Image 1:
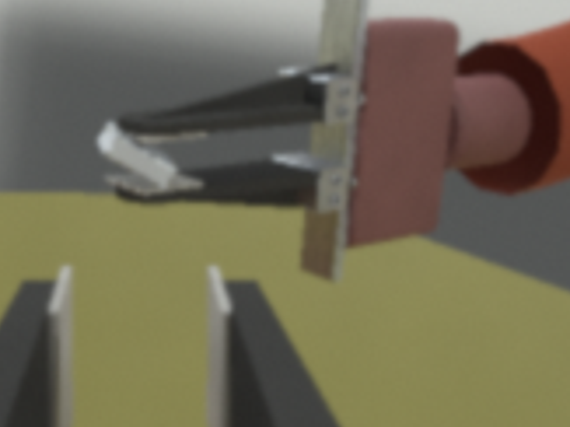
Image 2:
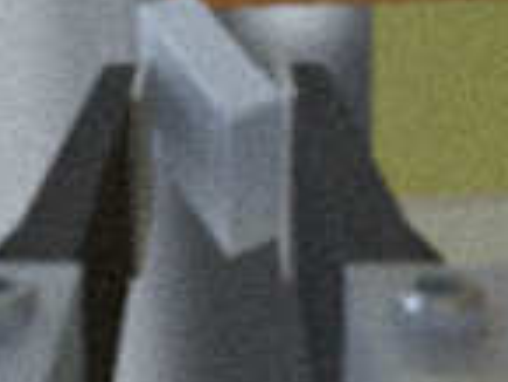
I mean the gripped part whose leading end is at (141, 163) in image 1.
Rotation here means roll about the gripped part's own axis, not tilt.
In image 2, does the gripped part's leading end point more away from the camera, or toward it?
away
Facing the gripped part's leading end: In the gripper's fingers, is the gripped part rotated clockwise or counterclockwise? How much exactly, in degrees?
clockwise, 29 deg
